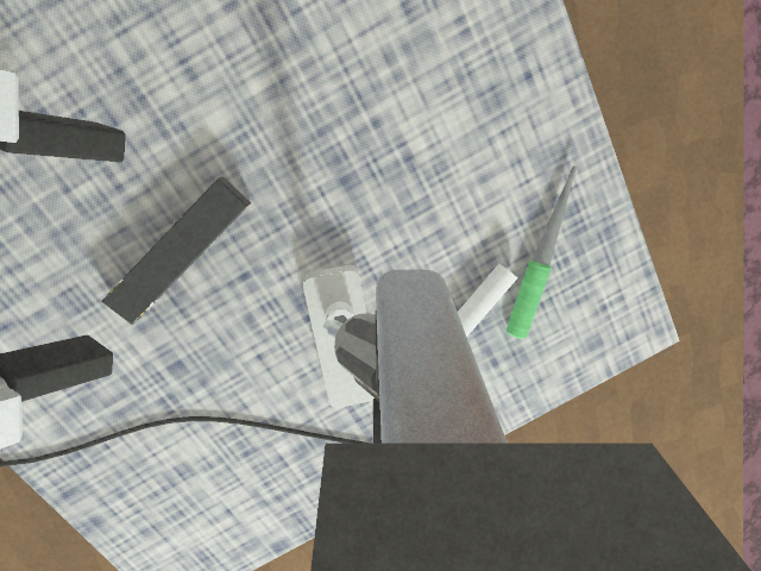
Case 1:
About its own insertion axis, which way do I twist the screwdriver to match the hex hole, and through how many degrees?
Counterclockwise, through 10 degrees.
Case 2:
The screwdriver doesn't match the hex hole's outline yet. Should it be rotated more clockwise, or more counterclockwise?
It should be rotated more counterclockwise.
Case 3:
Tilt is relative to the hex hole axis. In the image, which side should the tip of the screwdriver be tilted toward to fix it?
Right
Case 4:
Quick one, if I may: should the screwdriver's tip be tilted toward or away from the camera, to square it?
Toward
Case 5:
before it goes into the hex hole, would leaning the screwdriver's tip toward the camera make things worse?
no
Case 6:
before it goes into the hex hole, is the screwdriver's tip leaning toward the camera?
no
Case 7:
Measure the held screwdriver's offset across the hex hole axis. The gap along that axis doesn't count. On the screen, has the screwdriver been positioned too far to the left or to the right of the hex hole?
It has been positioned too far to the left.
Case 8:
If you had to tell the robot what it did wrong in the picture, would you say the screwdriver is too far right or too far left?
I'd say it's too far left.
